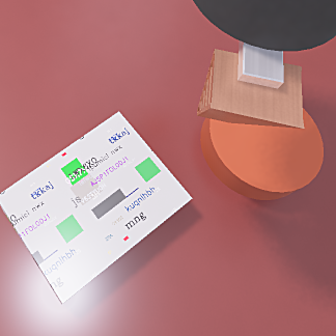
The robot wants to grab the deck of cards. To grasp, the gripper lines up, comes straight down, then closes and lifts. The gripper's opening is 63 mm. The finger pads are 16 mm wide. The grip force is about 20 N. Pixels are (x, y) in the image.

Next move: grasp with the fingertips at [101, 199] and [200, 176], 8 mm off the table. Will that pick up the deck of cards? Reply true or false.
false
